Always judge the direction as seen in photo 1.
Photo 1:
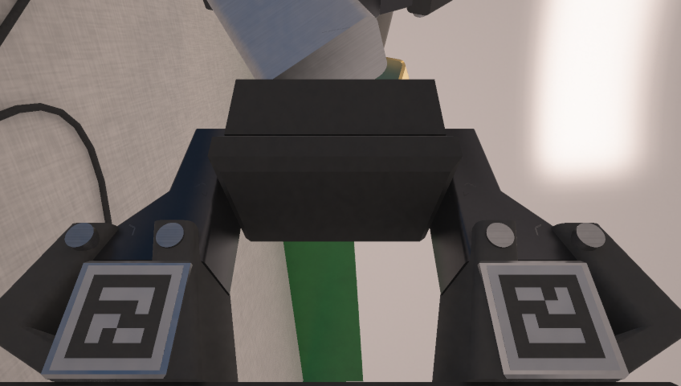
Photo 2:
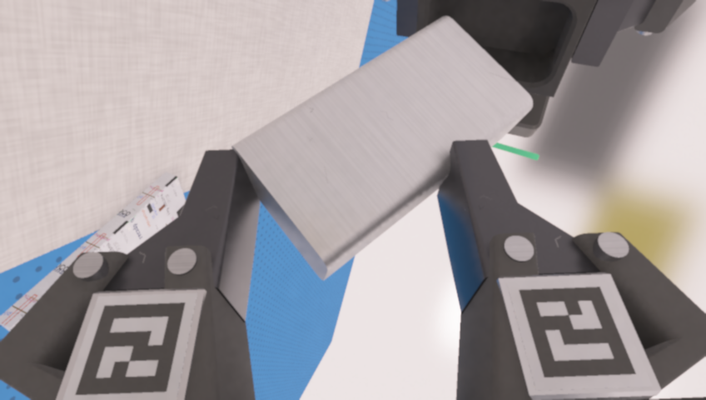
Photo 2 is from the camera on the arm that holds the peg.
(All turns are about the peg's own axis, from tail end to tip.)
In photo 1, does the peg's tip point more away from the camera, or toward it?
toward
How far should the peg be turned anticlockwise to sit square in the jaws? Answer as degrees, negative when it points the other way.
-12
